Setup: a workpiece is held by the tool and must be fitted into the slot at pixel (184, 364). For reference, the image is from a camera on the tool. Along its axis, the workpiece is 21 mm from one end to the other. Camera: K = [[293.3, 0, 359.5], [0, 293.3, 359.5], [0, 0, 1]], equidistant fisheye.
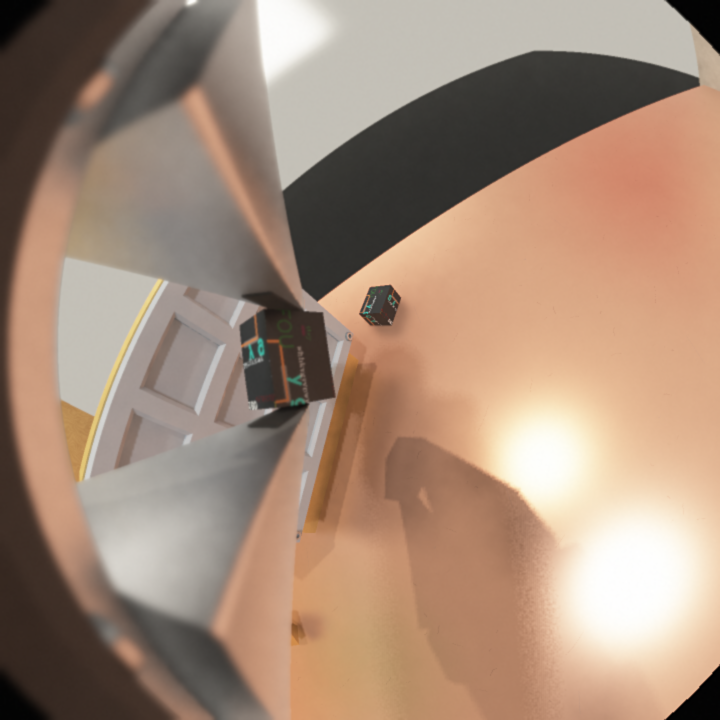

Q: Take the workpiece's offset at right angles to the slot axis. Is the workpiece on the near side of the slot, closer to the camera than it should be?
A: No

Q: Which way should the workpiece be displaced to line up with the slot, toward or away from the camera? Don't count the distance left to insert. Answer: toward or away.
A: toward

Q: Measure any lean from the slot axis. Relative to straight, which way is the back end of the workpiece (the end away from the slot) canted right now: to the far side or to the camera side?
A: Camera side

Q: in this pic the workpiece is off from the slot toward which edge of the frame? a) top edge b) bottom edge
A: b

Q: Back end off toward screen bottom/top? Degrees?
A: Toward screen top, 7°

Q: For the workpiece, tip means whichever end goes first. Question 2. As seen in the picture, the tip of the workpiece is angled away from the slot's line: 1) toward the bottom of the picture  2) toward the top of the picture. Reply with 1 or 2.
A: 1

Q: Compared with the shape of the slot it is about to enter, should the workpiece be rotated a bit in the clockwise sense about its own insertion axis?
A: Yes

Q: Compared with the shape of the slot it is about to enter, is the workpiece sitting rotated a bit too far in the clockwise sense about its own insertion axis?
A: No

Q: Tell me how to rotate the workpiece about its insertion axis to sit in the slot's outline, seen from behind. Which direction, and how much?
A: Clockwise, 29 degrees
